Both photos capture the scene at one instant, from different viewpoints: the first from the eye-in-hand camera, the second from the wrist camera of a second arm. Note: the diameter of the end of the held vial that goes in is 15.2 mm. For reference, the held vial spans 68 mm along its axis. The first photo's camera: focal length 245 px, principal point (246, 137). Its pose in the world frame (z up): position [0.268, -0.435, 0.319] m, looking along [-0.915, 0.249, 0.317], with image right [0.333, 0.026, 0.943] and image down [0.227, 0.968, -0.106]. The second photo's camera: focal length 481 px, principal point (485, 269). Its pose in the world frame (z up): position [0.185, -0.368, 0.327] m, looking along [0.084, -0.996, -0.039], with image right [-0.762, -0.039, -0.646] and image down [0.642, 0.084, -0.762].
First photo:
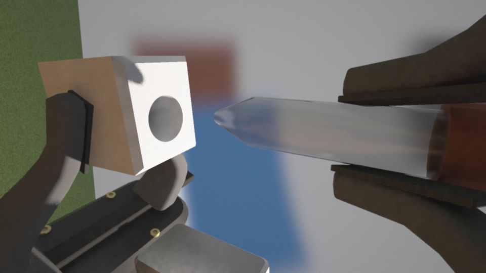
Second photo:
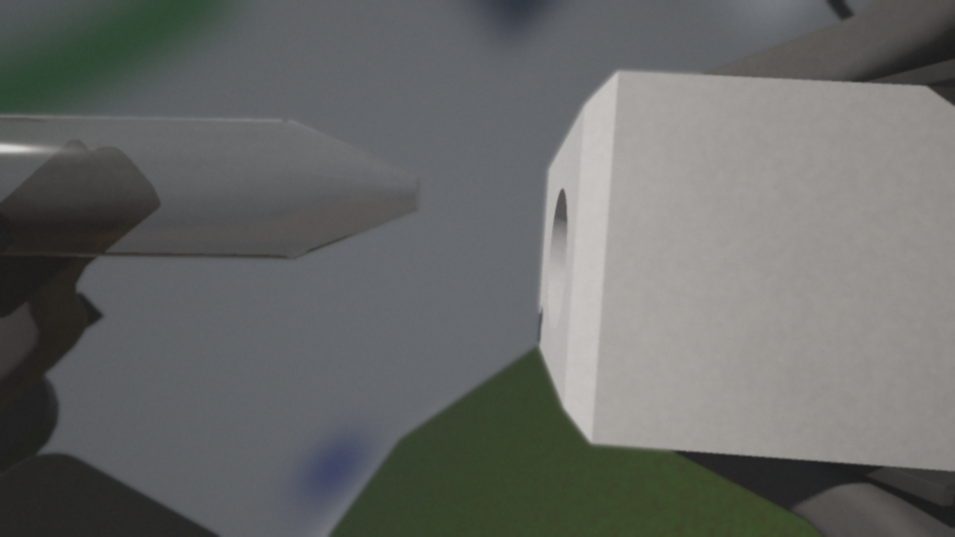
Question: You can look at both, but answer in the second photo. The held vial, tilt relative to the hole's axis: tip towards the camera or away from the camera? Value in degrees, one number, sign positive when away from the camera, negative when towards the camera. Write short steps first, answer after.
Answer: If it were straight, the held vial would be seen about 100° from end-on
It's seen about 97° from end-on
Its back end leans 100 - 97 = 3° towards the camera, so its tip points away from the camera
=> 3
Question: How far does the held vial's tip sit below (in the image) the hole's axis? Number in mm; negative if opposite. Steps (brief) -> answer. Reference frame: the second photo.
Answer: Tip at (418, 193), hole at (556, 260)
Gap along the axis ≈ 15.7 mm
Pushed straight in, it lands at (560, 201)
Its miss has a component of 58.8 px up in the image
Scale that way ≈ 9.13 px/mm
Offset = 58.8 / 9.13 = 6.4 mm
=> -6.4
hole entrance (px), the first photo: (167, 118)
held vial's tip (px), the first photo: (217, 116)
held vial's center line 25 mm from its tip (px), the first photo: (289, 126)
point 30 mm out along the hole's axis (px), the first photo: (247, 124)
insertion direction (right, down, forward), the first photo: [-0.89, -0.09, 0.44]
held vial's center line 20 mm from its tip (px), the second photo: (237, 190)
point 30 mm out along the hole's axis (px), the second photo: (288, 243)
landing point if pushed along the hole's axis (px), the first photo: (180, 114)
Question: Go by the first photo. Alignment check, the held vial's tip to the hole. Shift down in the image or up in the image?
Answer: down
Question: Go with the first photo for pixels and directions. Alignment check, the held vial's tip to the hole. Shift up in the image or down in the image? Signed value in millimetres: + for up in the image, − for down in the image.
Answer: -1.8
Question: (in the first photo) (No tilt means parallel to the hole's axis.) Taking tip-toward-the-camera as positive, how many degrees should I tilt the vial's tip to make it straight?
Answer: 2 degrees
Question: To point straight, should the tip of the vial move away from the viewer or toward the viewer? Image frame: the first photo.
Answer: toward
